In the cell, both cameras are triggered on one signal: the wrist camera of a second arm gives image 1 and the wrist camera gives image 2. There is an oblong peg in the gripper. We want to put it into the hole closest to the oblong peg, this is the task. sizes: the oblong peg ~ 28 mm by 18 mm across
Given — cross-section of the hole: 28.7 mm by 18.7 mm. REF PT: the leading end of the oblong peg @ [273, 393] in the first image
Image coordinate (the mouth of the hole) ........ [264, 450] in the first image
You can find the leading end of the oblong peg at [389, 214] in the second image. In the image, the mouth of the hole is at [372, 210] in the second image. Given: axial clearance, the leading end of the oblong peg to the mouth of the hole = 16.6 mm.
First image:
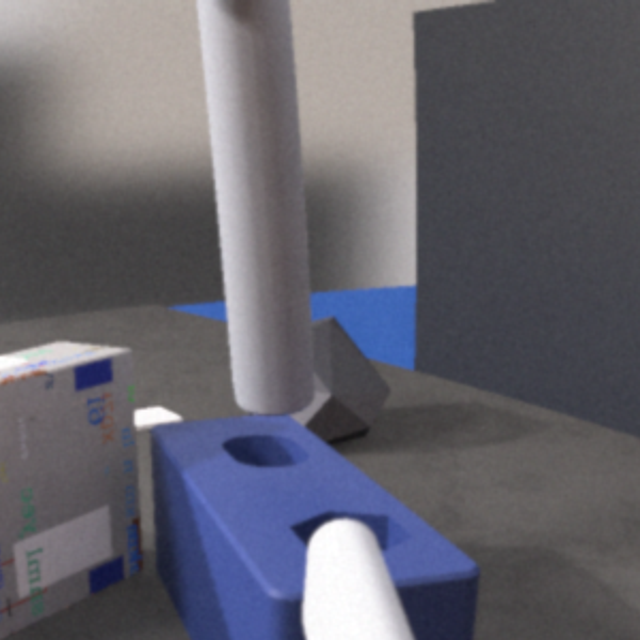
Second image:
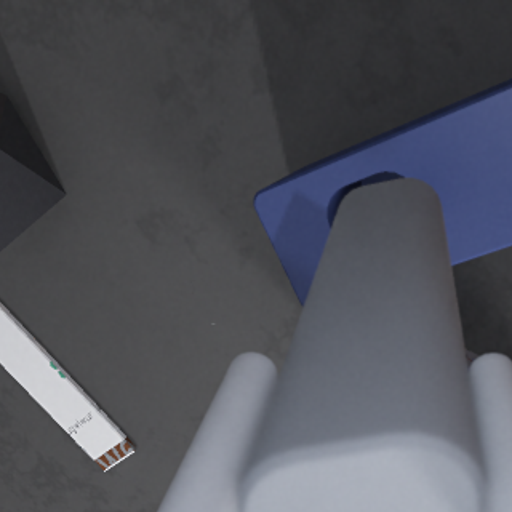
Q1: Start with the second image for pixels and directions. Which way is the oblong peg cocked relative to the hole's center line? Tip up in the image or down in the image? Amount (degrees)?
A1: Up, 2°

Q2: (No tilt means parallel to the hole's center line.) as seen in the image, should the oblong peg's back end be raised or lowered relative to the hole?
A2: it should be raised.

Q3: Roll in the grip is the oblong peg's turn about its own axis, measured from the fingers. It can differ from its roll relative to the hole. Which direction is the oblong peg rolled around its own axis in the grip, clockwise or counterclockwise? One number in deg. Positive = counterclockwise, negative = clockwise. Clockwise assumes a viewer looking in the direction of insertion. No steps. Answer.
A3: 11

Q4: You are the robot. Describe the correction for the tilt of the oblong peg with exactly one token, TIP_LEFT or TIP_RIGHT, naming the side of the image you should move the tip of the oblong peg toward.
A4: TIP_RIGHT

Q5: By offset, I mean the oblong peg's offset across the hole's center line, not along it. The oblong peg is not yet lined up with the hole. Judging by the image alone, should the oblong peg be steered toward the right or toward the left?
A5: Toward the left

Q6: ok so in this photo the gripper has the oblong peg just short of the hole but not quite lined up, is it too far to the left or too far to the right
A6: too far to the right

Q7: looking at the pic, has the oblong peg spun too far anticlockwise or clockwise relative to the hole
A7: clockwise

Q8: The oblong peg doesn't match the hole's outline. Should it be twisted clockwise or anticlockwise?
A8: anticlockwise

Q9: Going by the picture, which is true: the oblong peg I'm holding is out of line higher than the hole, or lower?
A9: higher

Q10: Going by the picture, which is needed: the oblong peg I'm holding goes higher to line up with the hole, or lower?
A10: lower

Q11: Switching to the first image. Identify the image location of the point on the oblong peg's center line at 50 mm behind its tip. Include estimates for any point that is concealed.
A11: [258, 182]

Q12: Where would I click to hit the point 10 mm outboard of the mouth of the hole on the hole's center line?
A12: [264, 410]

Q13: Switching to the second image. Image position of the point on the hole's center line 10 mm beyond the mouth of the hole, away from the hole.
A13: [364, 219]

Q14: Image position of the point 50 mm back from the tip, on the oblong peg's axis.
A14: [383, 282]

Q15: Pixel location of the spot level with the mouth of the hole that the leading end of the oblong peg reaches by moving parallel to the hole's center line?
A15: [402, 201]

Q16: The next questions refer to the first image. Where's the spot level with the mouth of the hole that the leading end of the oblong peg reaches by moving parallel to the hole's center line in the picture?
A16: [274, 461]
